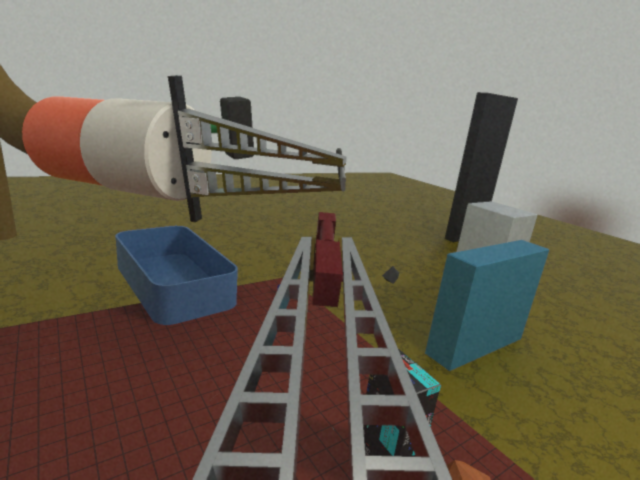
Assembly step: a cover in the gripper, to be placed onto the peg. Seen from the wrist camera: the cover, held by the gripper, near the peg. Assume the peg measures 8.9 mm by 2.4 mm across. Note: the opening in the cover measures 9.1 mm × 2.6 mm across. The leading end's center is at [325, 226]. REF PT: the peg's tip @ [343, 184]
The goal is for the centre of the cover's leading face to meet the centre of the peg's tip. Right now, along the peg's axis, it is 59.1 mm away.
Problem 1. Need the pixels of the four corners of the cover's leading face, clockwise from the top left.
[318, 211], [335, 213], [332, 240], [315, 239]

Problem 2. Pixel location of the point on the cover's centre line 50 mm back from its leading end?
[327, 287]

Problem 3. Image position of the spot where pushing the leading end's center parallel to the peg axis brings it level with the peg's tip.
[324, 184]

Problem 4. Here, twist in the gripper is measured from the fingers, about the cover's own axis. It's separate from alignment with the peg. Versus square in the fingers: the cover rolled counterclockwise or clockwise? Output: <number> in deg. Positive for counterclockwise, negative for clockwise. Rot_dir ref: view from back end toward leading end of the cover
-5

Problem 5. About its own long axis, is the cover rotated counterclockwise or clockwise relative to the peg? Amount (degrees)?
clockwise, 5°

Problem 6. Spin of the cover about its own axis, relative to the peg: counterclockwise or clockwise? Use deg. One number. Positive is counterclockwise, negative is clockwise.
-5
